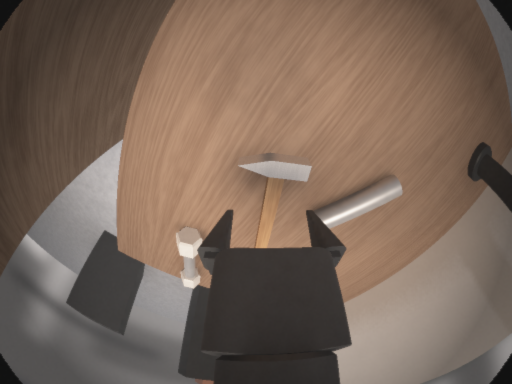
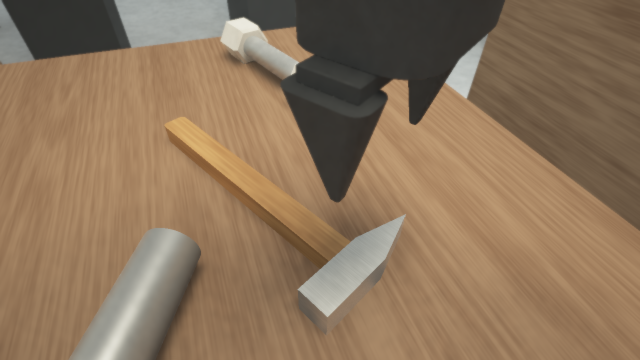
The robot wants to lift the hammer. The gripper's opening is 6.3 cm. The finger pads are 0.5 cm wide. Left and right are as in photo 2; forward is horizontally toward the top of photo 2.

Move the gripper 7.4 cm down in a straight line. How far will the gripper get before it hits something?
About 6.6 cm
